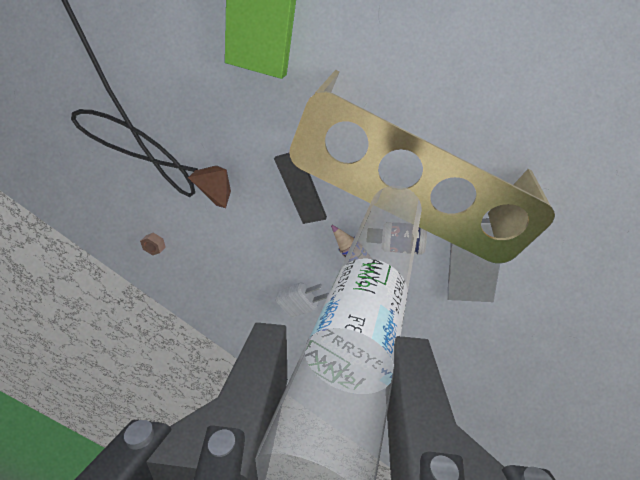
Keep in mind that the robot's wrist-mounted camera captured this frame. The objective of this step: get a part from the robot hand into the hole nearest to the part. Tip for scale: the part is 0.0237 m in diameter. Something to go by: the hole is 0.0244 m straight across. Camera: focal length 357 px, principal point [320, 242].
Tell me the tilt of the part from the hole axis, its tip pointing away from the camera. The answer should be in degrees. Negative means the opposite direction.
6
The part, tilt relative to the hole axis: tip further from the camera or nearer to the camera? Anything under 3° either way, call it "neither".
further
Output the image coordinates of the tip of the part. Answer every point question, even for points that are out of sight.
[395, 208]
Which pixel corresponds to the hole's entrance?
[400, 170]
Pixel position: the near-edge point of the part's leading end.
[398, 187]
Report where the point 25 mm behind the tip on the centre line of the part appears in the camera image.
[387, 233]
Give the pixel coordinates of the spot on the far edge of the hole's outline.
[397, 189]
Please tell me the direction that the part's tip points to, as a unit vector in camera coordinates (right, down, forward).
[0.30, -0.50, 0.81]
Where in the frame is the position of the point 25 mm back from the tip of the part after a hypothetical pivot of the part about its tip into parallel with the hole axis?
[391, 239]
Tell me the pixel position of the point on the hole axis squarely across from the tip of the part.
[395, 206]
